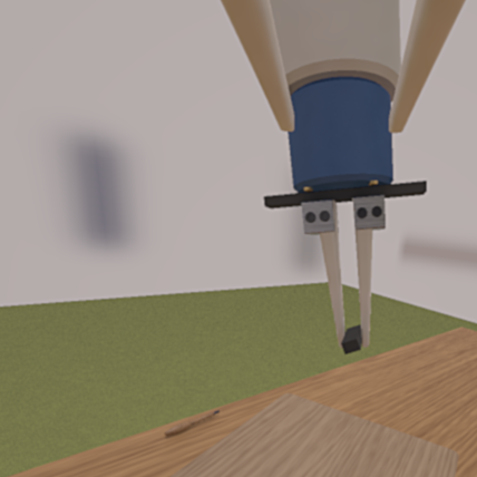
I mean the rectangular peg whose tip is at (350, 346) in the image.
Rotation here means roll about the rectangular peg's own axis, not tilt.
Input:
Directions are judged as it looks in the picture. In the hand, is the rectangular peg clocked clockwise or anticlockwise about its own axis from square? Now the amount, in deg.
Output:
anticlockwise, 15.5 deg

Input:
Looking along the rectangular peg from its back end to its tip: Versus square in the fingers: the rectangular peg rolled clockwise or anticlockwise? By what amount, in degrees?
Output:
clockwise, 15.5 deg

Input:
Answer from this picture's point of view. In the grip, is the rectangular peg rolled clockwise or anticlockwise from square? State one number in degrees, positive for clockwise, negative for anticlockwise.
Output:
-15.5
